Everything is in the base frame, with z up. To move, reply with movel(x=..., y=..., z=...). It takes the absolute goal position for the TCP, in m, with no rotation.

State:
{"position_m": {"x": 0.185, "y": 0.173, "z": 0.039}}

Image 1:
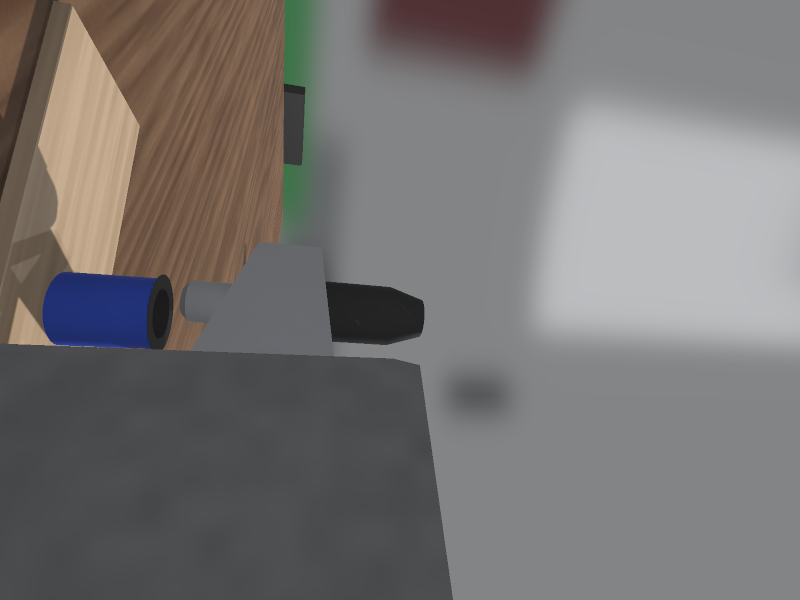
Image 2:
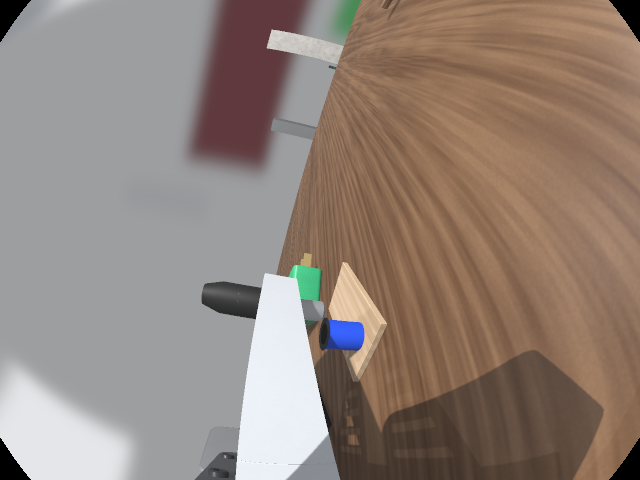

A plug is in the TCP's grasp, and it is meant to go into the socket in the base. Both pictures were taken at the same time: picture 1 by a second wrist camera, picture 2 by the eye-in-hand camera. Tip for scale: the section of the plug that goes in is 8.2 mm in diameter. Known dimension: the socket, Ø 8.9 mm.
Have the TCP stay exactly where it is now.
movel(x=0.185, y=0.173, z=0.039)
